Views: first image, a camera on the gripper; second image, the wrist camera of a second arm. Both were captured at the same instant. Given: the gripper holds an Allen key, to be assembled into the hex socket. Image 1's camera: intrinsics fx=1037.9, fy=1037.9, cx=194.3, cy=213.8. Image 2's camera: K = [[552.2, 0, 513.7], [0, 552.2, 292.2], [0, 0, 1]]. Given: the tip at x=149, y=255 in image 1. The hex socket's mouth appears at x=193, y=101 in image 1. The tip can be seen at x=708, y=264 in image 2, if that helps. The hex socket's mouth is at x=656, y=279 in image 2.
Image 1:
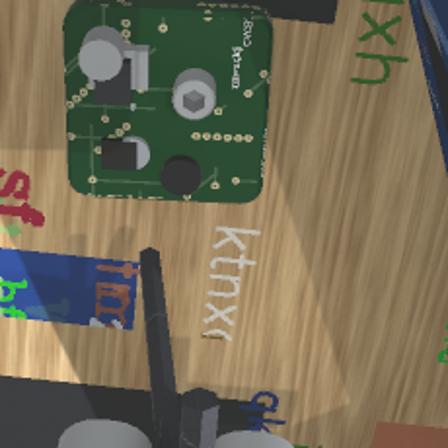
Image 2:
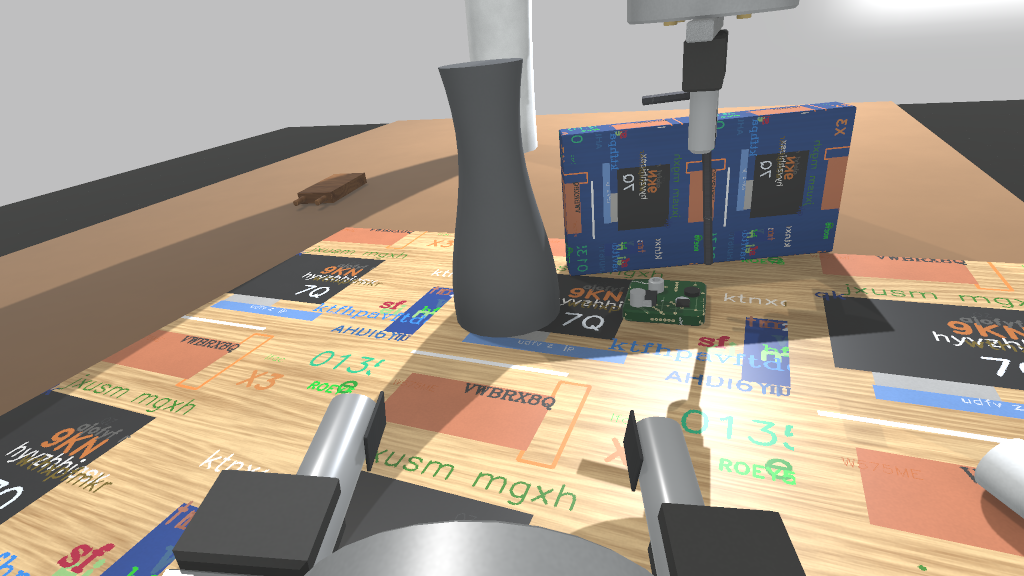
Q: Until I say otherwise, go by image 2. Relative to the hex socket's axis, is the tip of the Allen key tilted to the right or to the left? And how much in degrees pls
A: Right, 3.8 degrees

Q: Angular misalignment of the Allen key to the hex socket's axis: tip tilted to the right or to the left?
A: Right

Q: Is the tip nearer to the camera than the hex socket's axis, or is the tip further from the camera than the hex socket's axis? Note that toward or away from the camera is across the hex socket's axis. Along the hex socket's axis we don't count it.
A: Nearer

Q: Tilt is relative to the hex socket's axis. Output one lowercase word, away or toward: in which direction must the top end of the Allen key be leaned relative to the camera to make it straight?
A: toward
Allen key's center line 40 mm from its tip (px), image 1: x=164, y=402
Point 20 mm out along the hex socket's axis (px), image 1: x=188, y=157
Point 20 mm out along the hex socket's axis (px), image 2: x=657, y=241
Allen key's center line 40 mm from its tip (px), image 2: x=707, y=174
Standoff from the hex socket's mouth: 1.20 cm
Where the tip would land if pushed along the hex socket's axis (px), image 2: x=706, y=288
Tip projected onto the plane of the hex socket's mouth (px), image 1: x=154, y=218

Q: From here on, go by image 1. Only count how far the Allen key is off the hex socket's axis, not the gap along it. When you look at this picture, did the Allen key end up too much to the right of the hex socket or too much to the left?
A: left

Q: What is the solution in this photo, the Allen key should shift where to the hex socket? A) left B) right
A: B

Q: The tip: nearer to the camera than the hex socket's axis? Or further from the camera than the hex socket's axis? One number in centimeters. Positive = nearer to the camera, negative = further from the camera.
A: -2.37
